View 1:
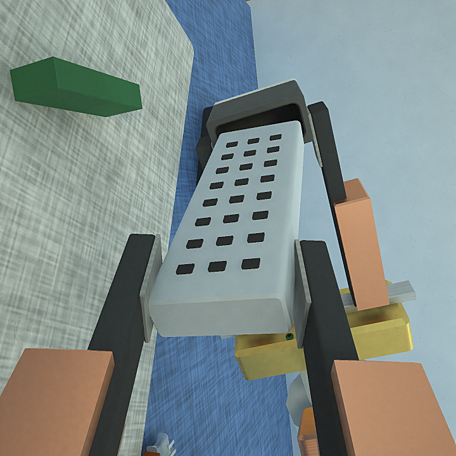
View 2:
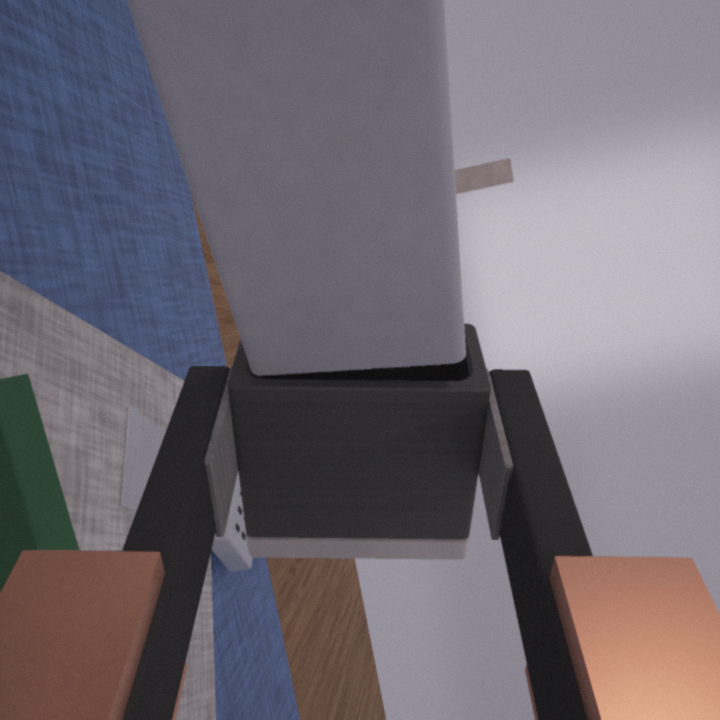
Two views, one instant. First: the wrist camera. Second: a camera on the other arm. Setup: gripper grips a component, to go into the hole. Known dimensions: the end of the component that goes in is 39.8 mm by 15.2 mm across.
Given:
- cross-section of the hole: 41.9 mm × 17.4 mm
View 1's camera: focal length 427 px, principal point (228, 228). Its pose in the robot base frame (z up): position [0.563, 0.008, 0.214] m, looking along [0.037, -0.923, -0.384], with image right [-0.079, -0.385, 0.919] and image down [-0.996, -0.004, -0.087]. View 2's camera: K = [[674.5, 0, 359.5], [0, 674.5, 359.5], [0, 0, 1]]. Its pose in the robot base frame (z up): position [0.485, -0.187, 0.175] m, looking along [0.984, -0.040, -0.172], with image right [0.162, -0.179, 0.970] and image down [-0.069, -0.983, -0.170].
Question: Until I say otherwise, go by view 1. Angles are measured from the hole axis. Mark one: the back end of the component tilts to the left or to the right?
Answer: left
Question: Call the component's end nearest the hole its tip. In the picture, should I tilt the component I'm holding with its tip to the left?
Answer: Yes
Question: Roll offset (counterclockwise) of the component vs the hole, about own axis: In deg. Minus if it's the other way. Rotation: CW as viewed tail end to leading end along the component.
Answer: -4
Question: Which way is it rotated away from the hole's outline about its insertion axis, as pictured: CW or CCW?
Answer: CW
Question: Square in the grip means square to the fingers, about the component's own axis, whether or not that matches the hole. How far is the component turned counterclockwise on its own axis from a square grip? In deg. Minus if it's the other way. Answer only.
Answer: +16
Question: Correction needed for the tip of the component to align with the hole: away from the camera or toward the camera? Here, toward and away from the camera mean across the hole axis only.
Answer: toward
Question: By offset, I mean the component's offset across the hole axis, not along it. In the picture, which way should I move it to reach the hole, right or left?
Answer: left
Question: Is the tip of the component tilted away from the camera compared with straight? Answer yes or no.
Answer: no
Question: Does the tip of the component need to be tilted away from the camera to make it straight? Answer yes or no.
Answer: yes
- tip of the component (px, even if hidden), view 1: (261, 140)
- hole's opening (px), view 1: (259, 132)
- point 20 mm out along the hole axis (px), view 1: (260, 144)
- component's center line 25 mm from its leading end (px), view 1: (255, 165)
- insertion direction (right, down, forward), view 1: [0.06, -0.46, 0.88]
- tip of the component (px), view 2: (358, 346)
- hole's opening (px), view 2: (359, 352)
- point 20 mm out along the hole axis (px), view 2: (360, 259)
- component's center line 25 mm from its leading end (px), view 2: (336, 230)
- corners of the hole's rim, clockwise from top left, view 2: (258, 328), (461, 330), (472, 379), (246, 376)
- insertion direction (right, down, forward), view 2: [-0.01, 0.83, 0.56]
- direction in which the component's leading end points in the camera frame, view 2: [0.15, 0.75, 0.64]
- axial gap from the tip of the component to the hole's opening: 4 mm
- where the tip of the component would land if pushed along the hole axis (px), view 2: (358, 362)
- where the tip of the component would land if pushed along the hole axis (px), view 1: (261, 138)
